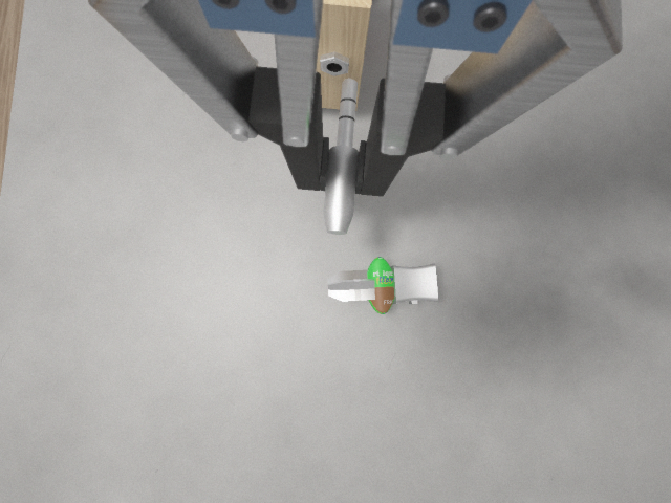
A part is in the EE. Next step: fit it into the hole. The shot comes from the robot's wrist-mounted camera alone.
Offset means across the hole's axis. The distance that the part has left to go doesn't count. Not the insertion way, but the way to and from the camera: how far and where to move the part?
10.5 mm farther from the camera

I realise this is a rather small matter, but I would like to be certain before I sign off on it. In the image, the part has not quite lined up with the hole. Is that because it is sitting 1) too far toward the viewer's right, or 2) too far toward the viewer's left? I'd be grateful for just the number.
1

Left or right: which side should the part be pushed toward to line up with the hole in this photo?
left

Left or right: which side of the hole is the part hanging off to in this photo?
right

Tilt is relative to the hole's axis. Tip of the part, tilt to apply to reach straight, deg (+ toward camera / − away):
2°

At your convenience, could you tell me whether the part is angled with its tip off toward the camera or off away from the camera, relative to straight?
Away

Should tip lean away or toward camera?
toward
